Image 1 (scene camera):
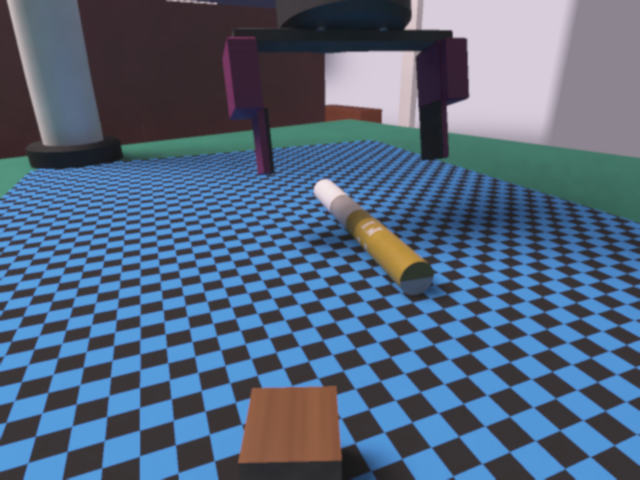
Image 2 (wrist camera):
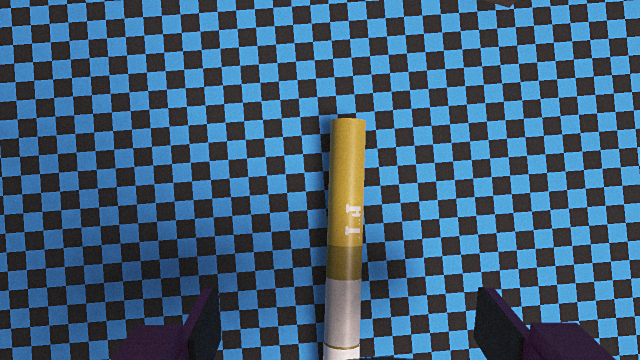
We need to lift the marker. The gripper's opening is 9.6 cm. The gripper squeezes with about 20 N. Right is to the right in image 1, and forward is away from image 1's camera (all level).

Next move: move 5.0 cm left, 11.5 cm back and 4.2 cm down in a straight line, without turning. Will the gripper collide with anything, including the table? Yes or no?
Yes
